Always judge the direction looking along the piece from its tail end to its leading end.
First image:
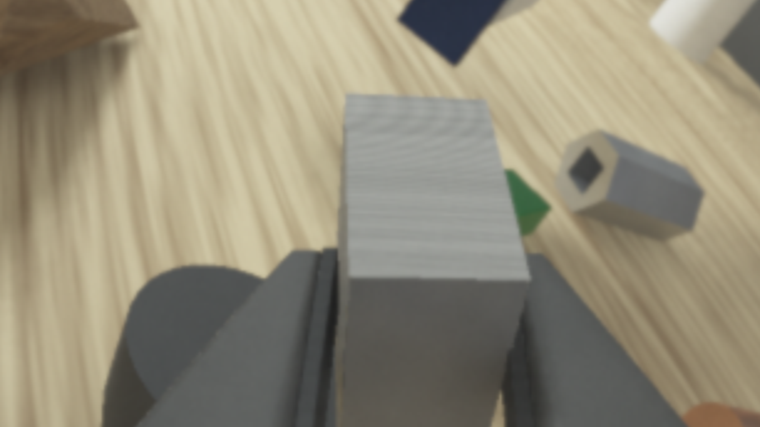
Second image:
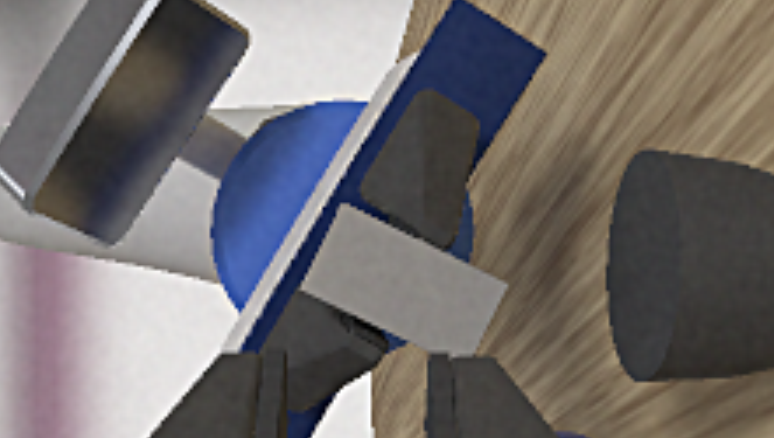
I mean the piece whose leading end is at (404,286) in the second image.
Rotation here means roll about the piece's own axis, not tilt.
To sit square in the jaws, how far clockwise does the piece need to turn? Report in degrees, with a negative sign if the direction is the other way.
-5

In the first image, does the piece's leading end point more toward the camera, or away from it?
Away

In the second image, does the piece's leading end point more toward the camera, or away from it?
Toward
